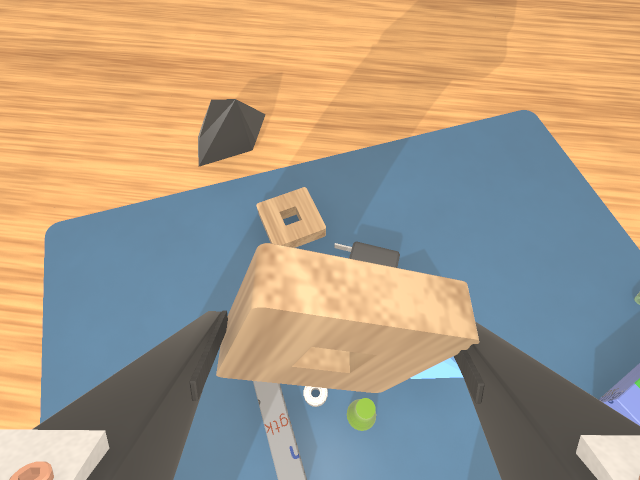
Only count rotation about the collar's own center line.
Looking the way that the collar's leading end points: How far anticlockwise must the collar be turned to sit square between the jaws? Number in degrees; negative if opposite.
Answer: 20
